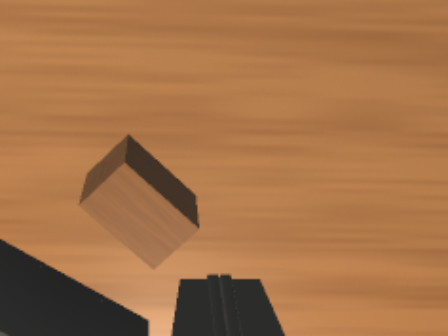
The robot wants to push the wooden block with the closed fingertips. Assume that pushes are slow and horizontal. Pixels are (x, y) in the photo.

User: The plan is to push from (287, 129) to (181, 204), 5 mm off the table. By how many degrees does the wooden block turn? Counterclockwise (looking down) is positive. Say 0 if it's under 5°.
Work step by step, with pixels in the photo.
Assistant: In the photo, it goes mostly left.
The center of mass is at (140, 200). Projected to the push's height, it's at (141, 190).
The push's line passes below the center of mass.
Pushing left, below the center of mass, turns it clockwise.
Answer: -34
